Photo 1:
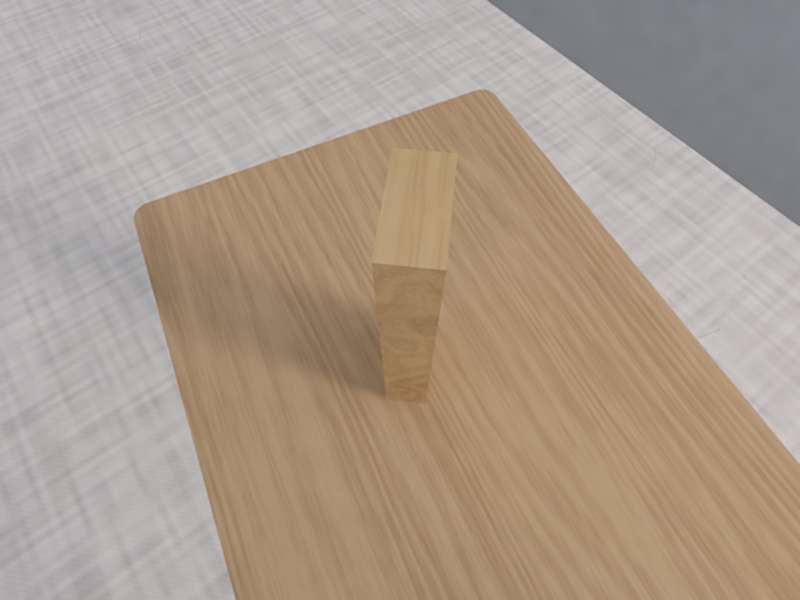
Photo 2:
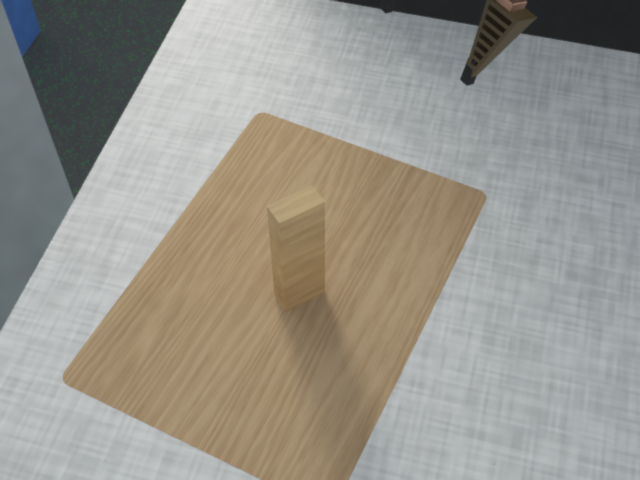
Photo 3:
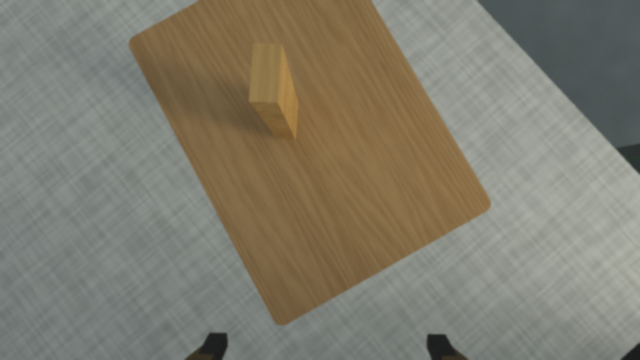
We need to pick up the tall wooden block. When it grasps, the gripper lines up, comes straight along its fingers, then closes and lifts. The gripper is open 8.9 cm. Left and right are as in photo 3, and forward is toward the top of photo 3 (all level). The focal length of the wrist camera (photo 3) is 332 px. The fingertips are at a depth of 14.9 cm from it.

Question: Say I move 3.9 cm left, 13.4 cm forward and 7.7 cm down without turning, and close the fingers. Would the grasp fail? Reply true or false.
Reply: false

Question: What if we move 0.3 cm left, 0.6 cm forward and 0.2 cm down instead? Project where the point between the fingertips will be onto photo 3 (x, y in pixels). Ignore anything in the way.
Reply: (320, 325)

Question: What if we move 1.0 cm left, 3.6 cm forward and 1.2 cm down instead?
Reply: (306, 255)
